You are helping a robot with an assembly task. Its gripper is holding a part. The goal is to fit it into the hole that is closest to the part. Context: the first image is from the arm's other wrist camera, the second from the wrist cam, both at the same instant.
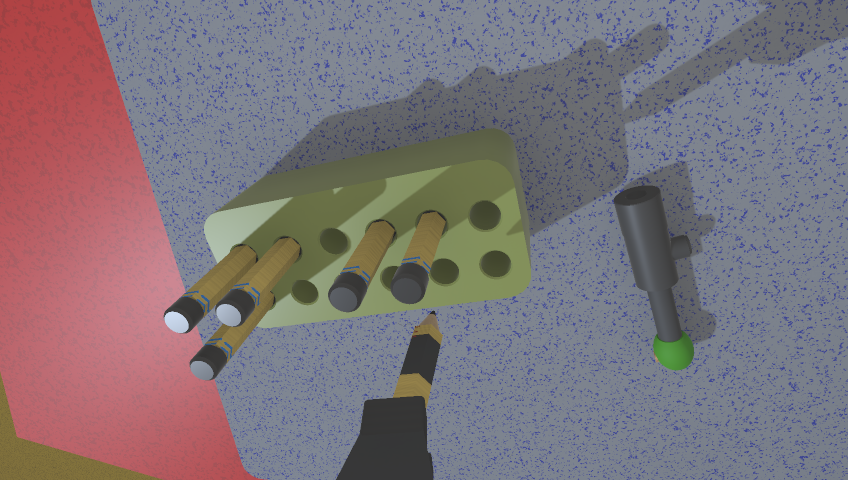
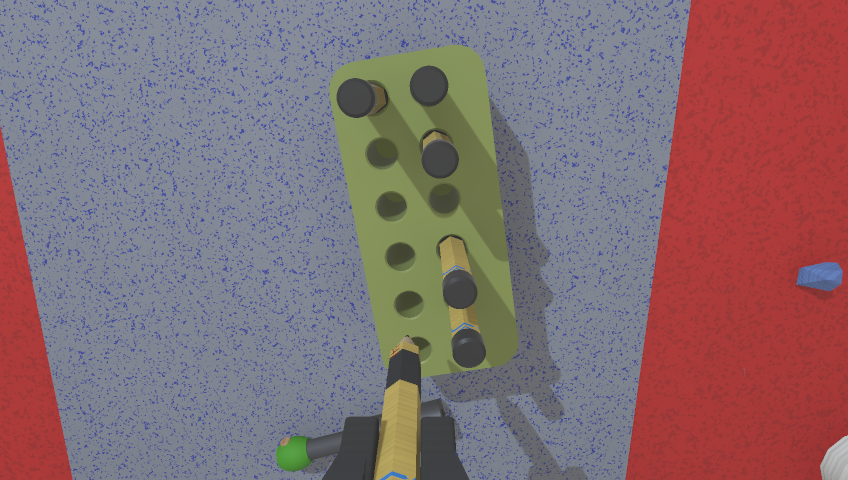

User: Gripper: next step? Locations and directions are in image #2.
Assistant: It's lined up and straight, so guide it straight in.
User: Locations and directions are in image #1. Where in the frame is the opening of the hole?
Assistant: (444, 272)
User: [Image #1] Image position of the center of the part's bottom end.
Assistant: (433, 311)
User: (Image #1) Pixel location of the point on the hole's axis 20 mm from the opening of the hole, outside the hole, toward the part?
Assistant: (436, 299)
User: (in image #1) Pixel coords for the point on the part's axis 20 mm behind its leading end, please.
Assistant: (423, 348)
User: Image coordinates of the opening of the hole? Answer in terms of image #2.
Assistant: (409, 305)
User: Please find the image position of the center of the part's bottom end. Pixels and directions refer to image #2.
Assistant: (407, 336)
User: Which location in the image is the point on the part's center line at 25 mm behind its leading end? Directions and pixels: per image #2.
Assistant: (404, 373)
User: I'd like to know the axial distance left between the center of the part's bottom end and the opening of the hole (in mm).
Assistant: 27.9
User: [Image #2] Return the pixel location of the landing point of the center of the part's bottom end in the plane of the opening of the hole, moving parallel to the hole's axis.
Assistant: (409, 305)
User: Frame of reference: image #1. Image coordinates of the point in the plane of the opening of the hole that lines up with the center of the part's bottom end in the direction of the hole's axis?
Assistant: (444, 272)
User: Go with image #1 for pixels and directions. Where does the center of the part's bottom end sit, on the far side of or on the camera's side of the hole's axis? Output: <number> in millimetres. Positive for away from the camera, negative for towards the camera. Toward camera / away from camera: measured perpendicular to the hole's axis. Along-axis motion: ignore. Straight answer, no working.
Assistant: 0.0
